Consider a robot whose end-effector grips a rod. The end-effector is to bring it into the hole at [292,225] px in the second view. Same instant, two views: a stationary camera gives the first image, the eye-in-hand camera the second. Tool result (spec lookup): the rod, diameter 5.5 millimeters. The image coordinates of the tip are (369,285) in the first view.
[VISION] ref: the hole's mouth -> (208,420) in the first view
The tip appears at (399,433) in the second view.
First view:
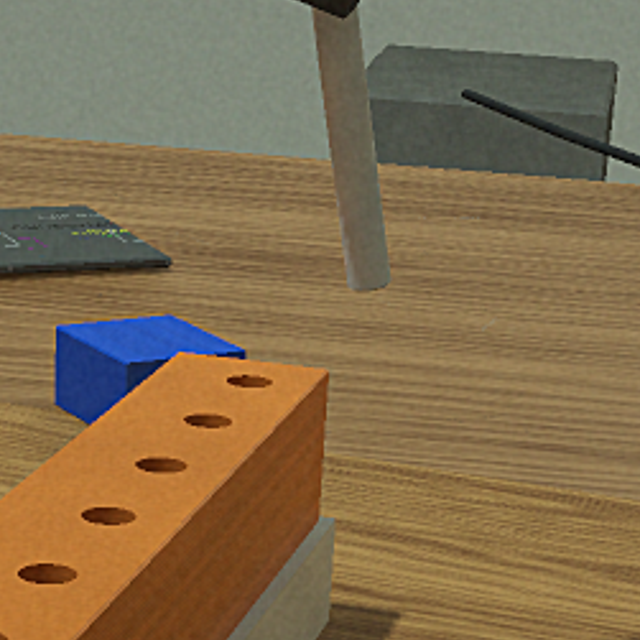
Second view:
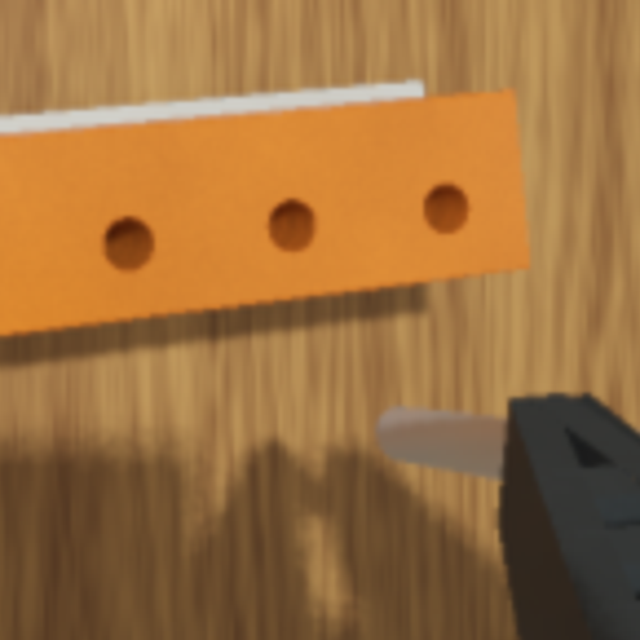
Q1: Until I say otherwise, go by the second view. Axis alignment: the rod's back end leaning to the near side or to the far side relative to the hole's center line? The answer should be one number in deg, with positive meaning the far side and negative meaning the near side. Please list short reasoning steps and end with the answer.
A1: If it were straight, the rod would be seen about 34° from end-on
It's seen about 25° from end-on
Its back end leans 34 - 25 = 9° to the near side, so its tip points to the far side
Final answer: -9
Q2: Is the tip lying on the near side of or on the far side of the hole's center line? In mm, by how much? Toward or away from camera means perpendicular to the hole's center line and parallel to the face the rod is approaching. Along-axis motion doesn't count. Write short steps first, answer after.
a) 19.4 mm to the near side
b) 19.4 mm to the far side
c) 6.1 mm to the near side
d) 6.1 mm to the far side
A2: The second view: tip at (399,433), hole at (292,225)
The first view: tip at (369,285), hole at (208,420)
Let g be the gap along the axis, d the offset away from the second view's camera, and s the offset downward in the second view
s ≈ 19.1 mm
In the second view it looks 12.9 mm out along the axis: 0.48 g + 0.87 d - 0.11 s = 12.9
In the first view it looks 17.7 mm out along the axis: 0.96 g + 0.23 d - 0.16 s = 17.7
Solving: g = 20.2 mm, d = 6.1 mm
Final answer: d
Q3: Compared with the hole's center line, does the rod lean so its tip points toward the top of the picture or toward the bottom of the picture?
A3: down
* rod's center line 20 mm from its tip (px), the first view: (349,127)
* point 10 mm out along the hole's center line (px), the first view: (211,345)
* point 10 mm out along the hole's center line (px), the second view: (336,231)
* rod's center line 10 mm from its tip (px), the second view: (446,440)
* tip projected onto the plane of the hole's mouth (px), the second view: (302,395)
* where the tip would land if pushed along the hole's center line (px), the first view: (358,441)
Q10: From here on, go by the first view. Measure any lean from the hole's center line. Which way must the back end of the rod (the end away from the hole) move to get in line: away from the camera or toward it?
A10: Away from the camera
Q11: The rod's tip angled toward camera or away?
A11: away
